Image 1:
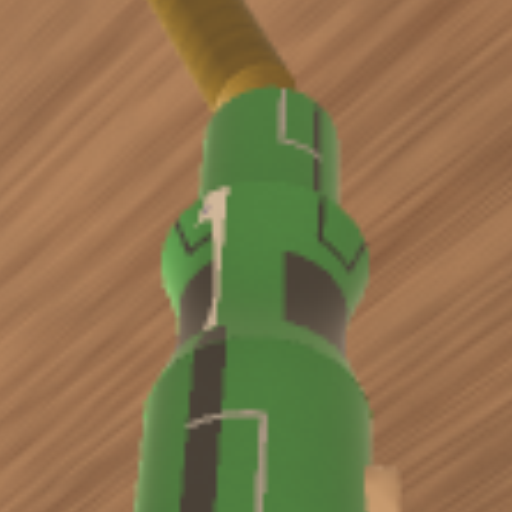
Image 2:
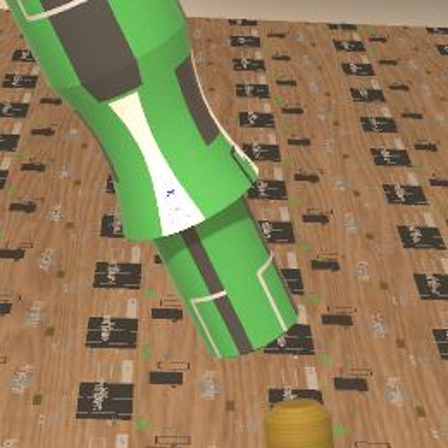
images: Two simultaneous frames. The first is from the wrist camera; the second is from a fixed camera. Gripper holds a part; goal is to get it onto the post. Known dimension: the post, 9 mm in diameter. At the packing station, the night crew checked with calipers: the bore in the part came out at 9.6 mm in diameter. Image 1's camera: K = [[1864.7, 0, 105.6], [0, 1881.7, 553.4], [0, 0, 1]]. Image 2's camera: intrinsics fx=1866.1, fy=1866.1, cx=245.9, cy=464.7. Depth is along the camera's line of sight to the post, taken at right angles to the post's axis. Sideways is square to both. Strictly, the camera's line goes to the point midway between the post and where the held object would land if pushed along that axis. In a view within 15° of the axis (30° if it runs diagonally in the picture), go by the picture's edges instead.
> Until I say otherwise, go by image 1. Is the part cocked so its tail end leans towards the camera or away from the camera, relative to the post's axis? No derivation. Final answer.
towards

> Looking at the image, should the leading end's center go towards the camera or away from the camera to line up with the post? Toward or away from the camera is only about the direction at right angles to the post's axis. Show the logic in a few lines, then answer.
Image 1: leading end at (270, 144), post at (261, 110)
Image 2: leading end at (253, 331), post at (296, 403)
Let g be the gap along the axis, d the offset away from image 1's camera, and s the offset to the right in image 1
s ≈ -0.9 mm
In image 1 it looks 3.2 mm out along the axis: 0.67 g + 0.74 d = 3.2
In image 2 it looks 9.8 mm out along the axis: 0.98 g - 0.07 d + 0.21 s = 9.8
Solving: g = 9.9 mm, d = -4.6 mm
So: away

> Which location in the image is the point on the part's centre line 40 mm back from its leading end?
(257, 418)

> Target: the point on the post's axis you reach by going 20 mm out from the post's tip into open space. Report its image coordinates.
(334, 231)

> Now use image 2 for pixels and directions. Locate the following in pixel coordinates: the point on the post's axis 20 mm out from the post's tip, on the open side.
(283, 252)

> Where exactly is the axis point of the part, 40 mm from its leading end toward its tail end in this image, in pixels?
(119, 56)

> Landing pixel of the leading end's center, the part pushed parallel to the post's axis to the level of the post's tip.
(260, 405)

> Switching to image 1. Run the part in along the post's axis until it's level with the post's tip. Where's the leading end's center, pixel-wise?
(235, 85)
